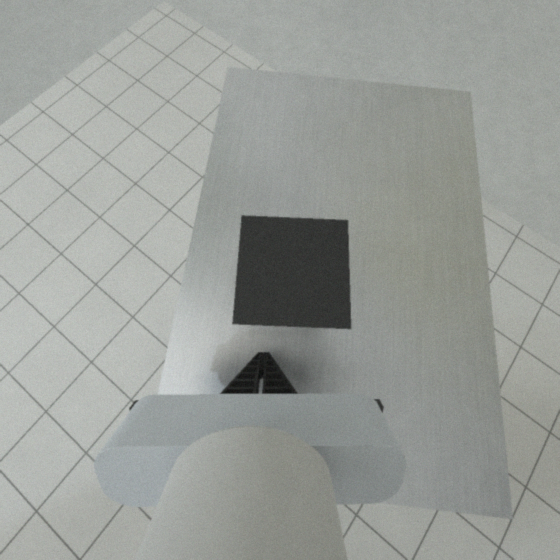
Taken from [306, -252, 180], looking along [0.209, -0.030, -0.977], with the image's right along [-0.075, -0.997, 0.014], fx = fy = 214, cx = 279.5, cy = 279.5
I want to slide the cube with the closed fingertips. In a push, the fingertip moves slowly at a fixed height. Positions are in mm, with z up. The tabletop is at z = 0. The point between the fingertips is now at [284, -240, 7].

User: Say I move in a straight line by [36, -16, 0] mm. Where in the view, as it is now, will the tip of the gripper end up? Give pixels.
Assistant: [280, 308]

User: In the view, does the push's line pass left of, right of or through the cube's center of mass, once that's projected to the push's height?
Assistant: Through it

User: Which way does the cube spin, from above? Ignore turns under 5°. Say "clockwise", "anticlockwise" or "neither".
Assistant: neither

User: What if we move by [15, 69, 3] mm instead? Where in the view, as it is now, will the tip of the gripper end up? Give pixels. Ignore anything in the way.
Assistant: [171, 344]

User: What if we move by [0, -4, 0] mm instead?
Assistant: [268, 356]

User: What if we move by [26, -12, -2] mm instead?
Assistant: [277, 321]
